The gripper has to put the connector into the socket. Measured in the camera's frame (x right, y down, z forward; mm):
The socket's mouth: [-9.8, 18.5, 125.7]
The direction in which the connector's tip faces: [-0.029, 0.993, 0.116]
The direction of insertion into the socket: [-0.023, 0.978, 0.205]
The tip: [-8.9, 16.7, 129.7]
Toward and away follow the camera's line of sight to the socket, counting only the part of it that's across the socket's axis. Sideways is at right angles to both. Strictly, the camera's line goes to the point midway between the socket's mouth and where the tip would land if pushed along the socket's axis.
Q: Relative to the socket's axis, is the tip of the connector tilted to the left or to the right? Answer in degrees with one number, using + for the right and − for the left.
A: -1
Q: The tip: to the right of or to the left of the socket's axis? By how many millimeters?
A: right, 1 mm
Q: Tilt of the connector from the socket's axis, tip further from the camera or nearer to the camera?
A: nearer
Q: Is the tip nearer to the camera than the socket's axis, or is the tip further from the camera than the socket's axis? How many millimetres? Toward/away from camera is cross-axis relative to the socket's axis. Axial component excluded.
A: further, 4 mm
